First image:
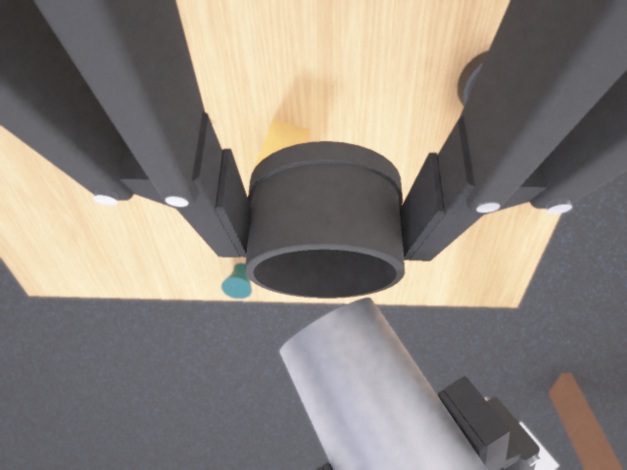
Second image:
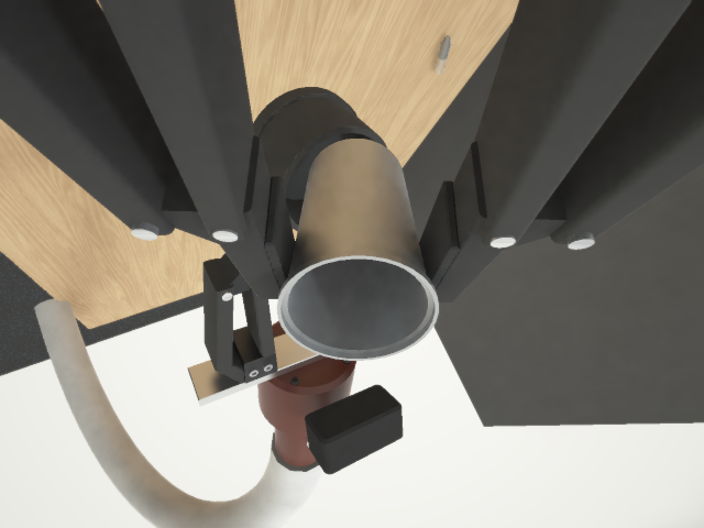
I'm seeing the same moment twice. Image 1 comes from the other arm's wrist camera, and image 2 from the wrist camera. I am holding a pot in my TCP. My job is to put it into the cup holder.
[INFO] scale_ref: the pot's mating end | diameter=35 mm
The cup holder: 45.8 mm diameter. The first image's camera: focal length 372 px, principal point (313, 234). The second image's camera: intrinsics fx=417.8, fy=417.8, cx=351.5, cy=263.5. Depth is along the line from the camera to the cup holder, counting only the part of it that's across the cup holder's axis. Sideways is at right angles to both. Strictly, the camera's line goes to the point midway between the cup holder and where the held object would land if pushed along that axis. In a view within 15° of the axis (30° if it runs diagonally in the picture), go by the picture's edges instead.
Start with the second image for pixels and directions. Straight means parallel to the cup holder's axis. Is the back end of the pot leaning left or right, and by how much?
Left, 22.0°

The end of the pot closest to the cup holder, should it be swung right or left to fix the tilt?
It should be swung left.

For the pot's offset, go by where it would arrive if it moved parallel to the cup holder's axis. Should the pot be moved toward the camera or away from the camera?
away from the camera

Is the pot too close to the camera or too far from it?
Too close

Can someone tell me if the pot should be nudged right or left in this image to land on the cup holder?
It should be nudged left.

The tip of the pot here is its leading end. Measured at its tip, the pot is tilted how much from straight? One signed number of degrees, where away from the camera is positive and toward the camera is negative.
+20.7°

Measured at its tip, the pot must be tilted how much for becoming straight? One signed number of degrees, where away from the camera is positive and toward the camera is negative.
-20.7°

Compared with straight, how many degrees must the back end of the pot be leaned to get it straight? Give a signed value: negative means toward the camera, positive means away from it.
+20.7°
